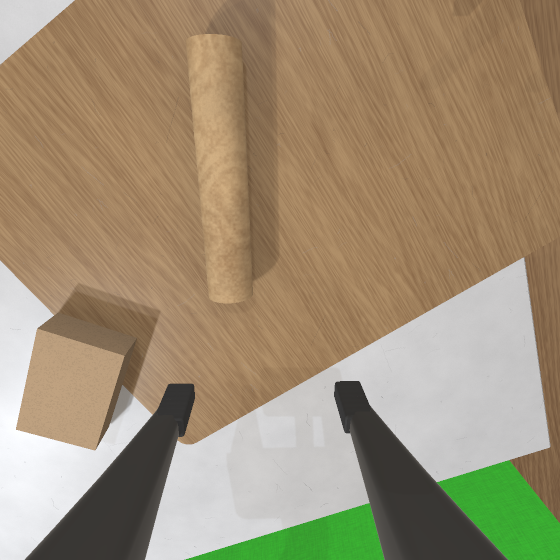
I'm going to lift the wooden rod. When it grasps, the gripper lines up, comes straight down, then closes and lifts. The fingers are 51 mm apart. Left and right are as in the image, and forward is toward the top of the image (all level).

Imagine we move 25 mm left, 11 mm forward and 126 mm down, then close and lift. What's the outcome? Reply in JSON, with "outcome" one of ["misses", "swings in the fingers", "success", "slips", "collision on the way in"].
{"outcome": "slips"}

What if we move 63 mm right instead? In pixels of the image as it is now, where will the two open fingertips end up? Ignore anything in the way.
(366, 386) and (500, 384)

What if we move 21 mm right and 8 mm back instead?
(253, 408) and (388, 406)

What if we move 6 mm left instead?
(177, 391) and (317, 389)

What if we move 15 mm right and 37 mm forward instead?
(231, 295) and (383, 295)
